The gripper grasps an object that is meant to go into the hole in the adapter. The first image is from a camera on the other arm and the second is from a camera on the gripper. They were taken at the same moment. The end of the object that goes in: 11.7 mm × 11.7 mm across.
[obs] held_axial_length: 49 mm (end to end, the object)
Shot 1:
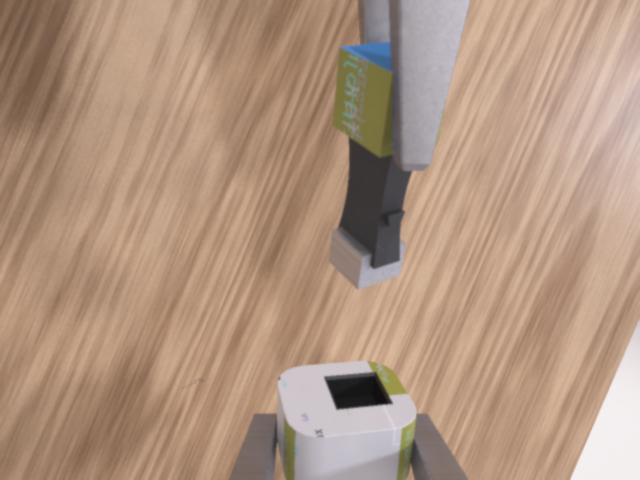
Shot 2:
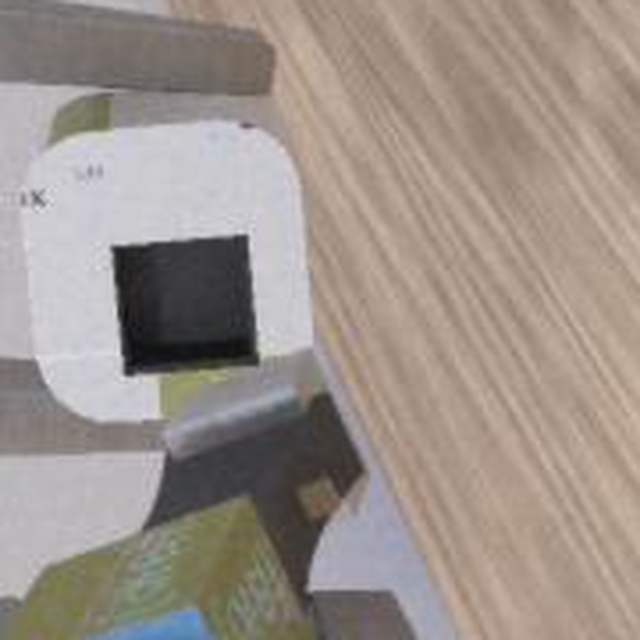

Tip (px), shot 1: (363, 269)
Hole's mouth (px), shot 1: (357, 389)
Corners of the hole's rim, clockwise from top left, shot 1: (326, 377), (374, 373), (389, 402), (338, 407)
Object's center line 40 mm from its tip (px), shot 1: (388, 101)
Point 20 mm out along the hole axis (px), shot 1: (362, 313)
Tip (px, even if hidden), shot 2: (279, 429)
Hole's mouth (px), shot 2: (185, 306)
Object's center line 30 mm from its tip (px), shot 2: (198, 600)
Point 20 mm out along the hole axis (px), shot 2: (186, 382)
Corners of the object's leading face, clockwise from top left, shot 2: (192, 392), (310, 348), (367, 467), (248, 509)
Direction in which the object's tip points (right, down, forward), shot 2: [0.26, -0.17, 0.95]
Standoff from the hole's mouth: 27 mm
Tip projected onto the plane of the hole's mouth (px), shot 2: (265, 319)
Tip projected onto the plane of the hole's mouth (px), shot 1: (356, 371)
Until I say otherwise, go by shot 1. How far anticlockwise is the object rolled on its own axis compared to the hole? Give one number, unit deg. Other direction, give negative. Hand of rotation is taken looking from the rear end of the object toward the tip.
21
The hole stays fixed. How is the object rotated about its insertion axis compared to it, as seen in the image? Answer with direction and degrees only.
counterclockwise 21 degrees
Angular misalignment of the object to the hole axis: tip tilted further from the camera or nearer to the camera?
Further
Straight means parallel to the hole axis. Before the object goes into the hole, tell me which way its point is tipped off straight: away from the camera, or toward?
Away
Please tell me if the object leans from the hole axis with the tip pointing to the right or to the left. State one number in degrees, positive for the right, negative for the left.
-4
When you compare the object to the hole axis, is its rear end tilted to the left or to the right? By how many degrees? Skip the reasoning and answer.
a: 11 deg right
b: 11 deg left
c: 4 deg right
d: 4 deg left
c
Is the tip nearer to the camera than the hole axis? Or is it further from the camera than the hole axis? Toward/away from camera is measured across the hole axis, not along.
Further
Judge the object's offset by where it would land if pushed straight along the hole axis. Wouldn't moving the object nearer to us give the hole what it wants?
Yes
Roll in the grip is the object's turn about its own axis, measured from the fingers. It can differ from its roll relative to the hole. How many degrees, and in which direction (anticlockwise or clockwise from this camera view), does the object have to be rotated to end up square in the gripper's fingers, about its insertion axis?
26°, clockwise
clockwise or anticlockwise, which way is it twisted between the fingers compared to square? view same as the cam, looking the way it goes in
anticlockwise
